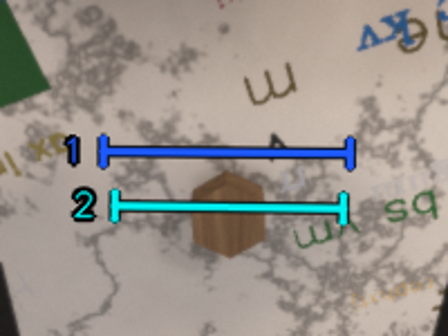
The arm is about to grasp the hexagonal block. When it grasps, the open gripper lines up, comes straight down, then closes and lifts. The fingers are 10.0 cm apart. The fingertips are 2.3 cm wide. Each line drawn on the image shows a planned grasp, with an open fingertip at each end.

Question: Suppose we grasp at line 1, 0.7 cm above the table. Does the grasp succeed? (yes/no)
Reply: no
